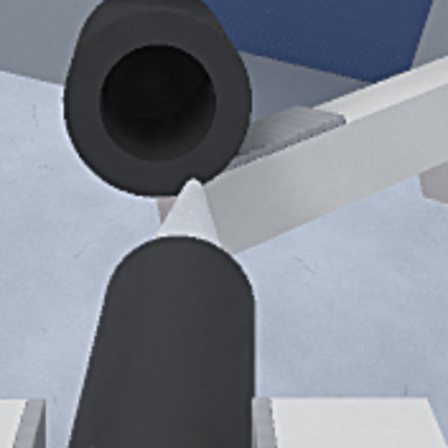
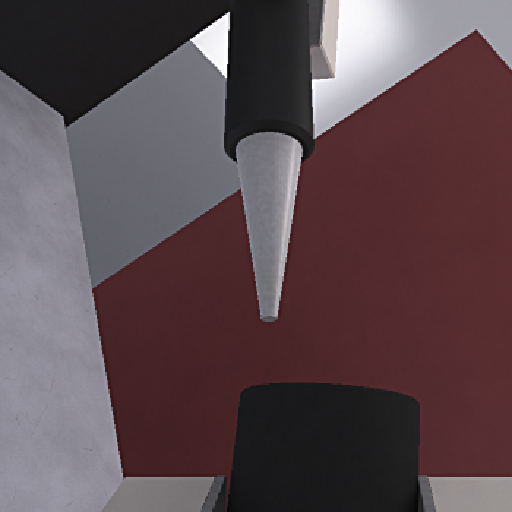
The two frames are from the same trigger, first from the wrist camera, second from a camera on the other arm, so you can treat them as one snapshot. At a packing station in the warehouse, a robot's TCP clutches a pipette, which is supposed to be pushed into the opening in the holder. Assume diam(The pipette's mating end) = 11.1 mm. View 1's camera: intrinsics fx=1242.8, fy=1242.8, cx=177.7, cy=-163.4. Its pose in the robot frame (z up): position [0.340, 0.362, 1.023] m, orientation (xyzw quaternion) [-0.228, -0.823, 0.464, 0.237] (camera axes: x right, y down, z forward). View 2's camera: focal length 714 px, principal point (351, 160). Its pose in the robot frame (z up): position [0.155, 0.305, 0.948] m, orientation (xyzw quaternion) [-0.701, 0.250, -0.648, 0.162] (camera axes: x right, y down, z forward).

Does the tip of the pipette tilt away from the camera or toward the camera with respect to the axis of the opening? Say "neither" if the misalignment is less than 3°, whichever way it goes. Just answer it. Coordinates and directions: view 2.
toward

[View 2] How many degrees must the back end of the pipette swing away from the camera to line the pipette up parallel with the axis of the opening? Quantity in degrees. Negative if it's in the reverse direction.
-7.9

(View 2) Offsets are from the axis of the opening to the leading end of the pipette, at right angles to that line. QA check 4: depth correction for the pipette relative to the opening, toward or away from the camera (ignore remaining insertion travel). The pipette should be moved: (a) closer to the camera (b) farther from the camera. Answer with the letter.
b

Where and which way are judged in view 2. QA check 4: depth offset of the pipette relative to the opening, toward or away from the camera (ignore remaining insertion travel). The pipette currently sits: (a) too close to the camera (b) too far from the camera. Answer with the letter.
a

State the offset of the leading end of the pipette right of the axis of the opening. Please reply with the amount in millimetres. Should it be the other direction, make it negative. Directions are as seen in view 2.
-10

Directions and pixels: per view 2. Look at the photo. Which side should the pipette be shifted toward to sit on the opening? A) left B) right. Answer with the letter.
B

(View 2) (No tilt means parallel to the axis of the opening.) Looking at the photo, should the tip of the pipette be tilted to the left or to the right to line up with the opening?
To the left.

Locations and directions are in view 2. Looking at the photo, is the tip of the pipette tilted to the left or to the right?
To the right.
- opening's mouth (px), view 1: (157, 103)
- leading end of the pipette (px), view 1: (193, 188)
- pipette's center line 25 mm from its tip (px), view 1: (182, 282)
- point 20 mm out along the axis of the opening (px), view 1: (162, 134)
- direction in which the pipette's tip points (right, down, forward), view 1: [0.06, -0.11, 0.99]
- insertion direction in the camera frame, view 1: [-0.04, 0.03, 1.00]
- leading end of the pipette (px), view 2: (269, 319)
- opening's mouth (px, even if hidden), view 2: (330, 397)
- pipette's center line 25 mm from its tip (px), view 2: (269, 172)
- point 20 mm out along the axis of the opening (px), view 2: (338, 260)
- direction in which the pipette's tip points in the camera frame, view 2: [0.06, 0.83, -0.55]
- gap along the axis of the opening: 10 mm
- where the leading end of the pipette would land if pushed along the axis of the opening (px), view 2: (261, 391)
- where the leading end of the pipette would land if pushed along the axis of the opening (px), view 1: (189, 169)
